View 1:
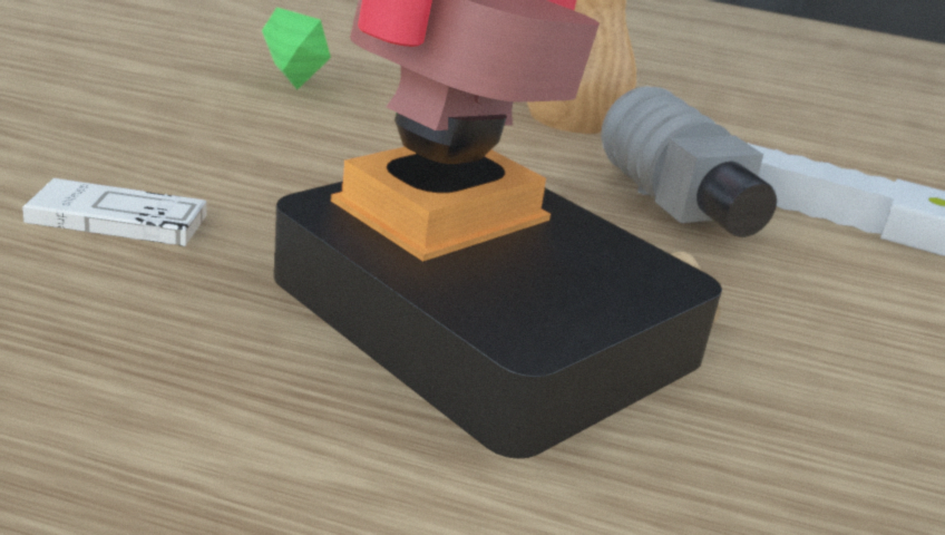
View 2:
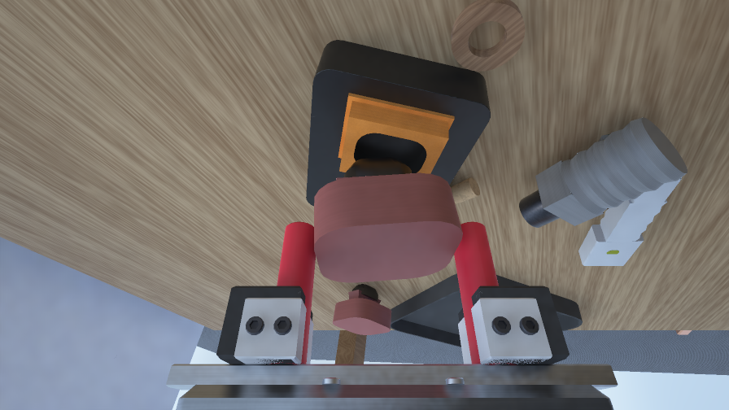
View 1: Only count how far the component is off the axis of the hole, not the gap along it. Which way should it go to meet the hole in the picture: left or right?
Right
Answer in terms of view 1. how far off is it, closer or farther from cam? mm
closer, 5 mm
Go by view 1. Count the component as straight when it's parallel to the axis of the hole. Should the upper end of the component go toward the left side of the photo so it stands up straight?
Yes
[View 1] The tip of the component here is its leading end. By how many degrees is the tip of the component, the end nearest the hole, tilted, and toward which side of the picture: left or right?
9° to the left
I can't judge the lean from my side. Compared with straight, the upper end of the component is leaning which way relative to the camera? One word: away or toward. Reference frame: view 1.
away
